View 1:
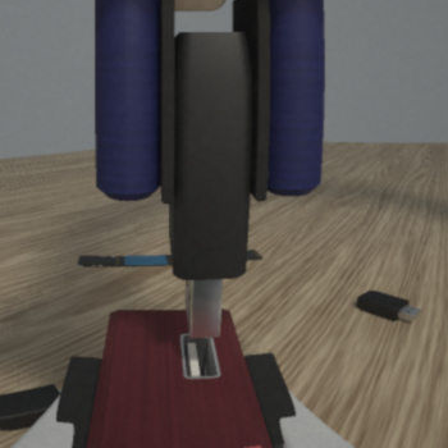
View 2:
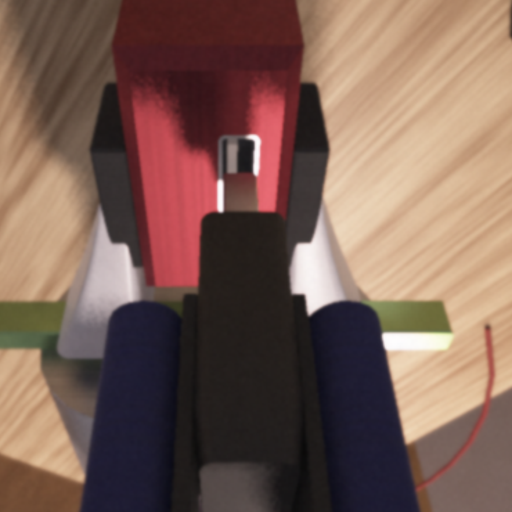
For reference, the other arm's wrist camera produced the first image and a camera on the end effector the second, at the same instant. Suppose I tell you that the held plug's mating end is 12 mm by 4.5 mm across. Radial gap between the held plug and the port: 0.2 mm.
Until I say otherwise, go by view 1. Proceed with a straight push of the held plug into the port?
Yes. It's lined up and straight, so push it straight in.

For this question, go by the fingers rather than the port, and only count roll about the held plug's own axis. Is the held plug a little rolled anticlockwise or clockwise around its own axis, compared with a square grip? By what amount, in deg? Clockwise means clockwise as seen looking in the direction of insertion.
0 degrees

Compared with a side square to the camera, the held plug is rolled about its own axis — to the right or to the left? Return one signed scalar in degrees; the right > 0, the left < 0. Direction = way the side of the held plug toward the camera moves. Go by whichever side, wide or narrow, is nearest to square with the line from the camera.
+7

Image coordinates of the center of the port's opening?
(199, 354)

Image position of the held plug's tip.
(201, 318)

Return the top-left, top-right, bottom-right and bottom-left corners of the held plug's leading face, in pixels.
(184, 300), (210, 300), (219, 338), (189, 339)

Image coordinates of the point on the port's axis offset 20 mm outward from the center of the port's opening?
(203, 252)

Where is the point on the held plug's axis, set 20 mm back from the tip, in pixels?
(205, 205)

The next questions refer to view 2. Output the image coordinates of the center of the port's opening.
(238, 176)

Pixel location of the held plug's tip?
(239, 209)

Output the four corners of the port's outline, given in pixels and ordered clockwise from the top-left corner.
(221, 138), (256, 138), (252, 211), (221, 211)

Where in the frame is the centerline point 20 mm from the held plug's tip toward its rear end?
(242, 313)

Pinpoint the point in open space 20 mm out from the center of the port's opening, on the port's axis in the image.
(240, 269)

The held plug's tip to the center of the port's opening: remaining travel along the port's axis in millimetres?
7.7 mm

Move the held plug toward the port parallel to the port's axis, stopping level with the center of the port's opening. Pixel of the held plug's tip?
(238, 177)

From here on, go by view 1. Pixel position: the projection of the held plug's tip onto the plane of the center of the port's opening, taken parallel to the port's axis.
(199, 354)
